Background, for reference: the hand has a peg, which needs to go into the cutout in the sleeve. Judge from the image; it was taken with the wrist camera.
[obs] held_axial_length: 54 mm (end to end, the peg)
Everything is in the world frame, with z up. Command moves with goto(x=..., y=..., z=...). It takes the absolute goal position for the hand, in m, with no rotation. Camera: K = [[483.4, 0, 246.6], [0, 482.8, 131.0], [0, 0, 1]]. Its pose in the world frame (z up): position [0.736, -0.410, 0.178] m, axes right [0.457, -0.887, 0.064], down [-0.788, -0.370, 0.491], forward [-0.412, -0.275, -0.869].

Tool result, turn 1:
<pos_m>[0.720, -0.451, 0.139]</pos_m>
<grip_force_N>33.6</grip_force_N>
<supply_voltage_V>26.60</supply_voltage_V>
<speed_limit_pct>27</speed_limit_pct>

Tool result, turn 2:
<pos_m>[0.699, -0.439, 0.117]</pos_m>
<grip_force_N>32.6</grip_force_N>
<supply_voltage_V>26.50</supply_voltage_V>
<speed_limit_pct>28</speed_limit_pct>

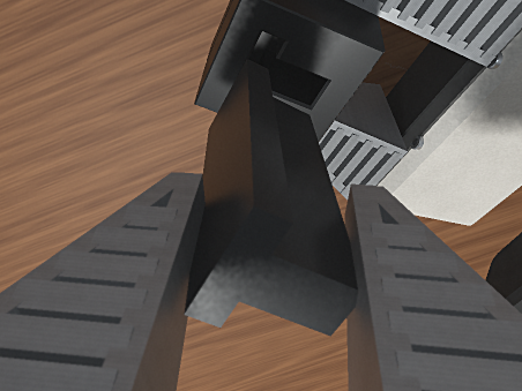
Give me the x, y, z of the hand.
[0.699, -0.439, 0.117]
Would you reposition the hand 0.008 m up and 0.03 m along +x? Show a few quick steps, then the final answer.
Now at [0.699, -0.439, 0.117]
Move by [0.030, 0.000, 0.008]
x: 0.699 + 0.030 = 0.729
y: -0.439 + 0.000 = -0.439
z: 0.117 + 0.008 = 0.125
Final answer: goto(x=0.729, y=-0.439, z=0.125)
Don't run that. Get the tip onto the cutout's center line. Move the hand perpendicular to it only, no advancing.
goto(x=0.702, y=-0.441, z=0.118)
